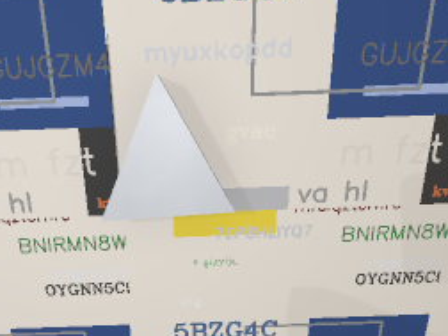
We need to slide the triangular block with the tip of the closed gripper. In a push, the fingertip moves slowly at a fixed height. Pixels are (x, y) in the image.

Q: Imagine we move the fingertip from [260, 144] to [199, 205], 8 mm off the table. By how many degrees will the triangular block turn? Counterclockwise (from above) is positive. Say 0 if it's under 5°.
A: -46
